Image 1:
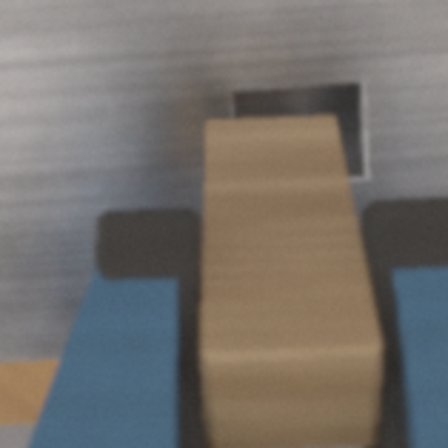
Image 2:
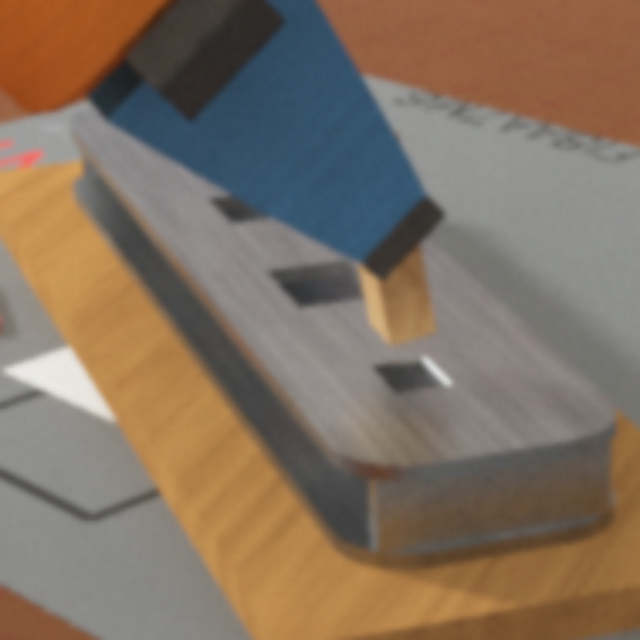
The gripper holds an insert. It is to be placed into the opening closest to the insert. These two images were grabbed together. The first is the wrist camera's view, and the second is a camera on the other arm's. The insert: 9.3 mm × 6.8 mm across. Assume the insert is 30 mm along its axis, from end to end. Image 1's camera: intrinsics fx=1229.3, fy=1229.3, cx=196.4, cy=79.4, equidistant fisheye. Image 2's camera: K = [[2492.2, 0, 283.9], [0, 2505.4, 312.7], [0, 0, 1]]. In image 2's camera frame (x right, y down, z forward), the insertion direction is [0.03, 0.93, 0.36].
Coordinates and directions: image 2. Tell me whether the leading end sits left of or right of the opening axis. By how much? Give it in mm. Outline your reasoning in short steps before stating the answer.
Leading end at (403, 330), opening at (410, 375)
Gap along the axis ≈ 5.7 mm
Pushed straight in, it lands at (404, 368)
Its miss has a component of 5.7 px left
Scale that way ≈ 7.19 px/mm
Offset = 5.7 / 7.19 = 0.8 mm
Answer: left, 0.8 mm
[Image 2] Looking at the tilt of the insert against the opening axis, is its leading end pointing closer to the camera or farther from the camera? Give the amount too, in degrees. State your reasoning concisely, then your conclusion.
If it were straight, the insert would be seen about 68° from end-on
It's seen about 67° from end-on
Its tail end leans 68 - 67 = 1° closer to the camera, so its leading end points farther from the camera
Answer: farther, 1 degree
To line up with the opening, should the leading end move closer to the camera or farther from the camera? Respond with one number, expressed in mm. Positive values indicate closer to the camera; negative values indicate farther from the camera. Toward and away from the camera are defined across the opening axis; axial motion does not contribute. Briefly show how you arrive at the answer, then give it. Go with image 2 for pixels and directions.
Image 2: leading end at (403, 330), opening at (410, 375)
Image 1: leading end at (271, 158), opening at (300, 135)
Let g be the gap along the axis, d the offset away from image 2's camera, and s the offset to the right in image 2
s ≈ -0.8 mm
In image 2 it looks 6.2 mm out along the axis: 0.92 g + 0.38 d = 6.2
In image 1 it looks -2.5 mm across the axis (right is positive): -0.83 d + 0.56 s = -2.5
Solving: g = 5.7 mm, d = 2.5 mm
Answer: 2.5
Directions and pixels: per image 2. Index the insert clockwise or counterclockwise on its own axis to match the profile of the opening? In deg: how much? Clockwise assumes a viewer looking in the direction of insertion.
counterclockwise, 1 degree
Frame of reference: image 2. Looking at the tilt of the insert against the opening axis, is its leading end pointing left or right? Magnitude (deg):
right, 9 degrees
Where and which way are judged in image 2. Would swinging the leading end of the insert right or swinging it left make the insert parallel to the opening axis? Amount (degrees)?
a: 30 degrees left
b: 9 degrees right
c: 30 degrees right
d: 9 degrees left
d
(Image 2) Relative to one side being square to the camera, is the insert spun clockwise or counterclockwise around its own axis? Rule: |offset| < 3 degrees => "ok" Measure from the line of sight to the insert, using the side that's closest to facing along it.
counterclockwise
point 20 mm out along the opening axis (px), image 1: (327, 221)
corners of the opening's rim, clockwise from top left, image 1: (232, 92), (362, 83), (366, 177), (238, 187)
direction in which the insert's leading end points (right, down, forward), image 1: [0.02, -0.38, 0.92]
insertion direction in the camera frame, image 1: [0.00, -0.22, 0.97]
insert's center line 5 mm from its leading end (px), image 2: (397, 297)
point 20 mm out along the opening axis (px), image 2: (408, 238)
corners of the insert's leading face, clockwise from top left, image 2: (374, 326), (414, 314), (433, 334), (393, 346)
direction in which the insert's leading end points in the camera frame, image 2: [0.20, 0.91, 0.37]
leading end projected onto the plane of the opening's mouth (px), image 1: (266, 137)
